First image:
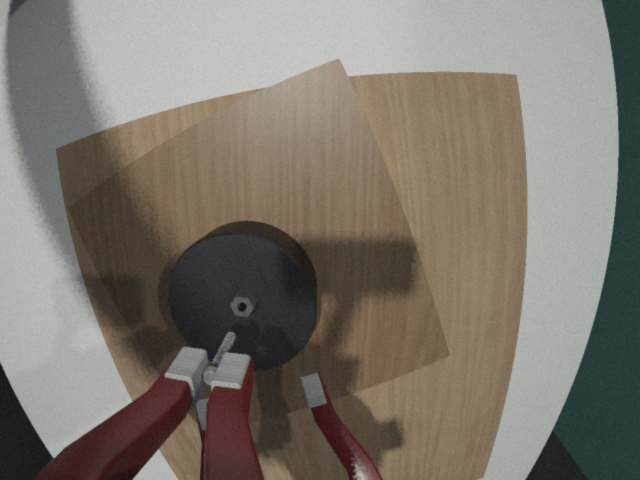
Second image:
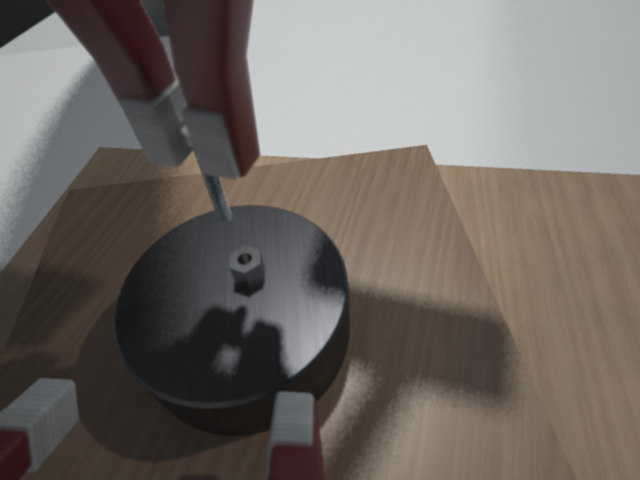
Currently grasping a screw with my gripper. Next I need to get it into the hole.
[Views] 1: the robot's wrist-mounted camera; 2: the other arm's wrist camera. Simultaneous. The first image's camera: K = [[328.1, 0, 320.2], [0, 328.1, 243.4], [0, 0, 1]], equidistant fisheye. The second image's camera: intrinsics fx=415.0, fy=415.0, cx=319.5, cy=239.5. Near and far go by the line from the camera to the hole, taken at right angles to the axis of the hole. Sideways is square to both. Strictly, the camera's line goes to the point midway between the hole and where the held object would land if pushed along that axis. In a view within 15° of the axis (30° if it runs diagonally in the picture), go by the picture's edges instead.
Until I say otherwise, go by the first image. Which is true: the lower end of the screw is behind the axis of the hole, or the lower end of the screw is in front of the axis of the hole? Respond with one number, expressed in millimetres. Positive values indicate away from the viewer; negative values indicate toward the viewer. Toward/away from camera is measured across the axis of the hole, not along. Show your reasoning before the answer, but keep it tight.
The first image: tip at (231, 335), hole at (241, 307)
The second image: tip at (225, 218), hole at (244, 258)
Let g be the gap along the axis, d the offset away from the first image's camera, and s the offset to the right in the first image
s ≈ 1.4 mm
In the first image it looks 12.6 mm out along the axis: 0.49 g + 0.87 d - 0.01 s = 12.6
In the second image it looks 12.5 mm out along the axis: 0.64 g - 0.3 d - 0.71 s = 12.5
Solving: g = 22.1 mm, d = 2.1 mm
So: 2.1

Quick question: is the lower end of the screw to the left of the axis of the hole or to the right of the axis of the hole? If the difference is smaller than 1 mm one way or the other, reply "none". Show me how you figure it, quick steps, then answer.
Tip at (231, 335), hole at (241, 307)
Gap along the axis ≈ 22.1 mm
Pushed straight in, it lands at (242, 311)
Its miss has a component of 3.0 px to the right
Scale that way ≈ 2.14 px/mm
Offset = 3.0 / 2.14 = 1.4 mm
So: Right
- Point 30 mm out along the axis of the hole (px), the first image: (225, 340)
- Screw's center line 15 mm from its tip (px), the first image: (221, 355)
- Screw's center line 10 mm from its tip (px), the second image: (216, 192)
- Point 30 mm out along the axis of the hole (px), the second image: (221, 191)
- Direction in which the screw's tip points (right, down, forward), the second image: [0.06, 0.65, 0.76]
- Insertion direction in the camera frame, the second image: [0.07, 0.64, 0.77]
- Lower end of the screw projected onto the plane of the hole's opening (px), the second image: (242, 265)

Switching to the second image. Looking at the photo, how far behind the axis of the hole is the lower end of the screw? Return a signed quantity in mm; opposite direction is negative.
-2.1

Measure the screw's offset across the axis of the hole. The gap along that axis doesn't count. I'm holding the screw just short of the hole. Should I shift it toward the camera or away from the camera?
I should shift it away from the camera.
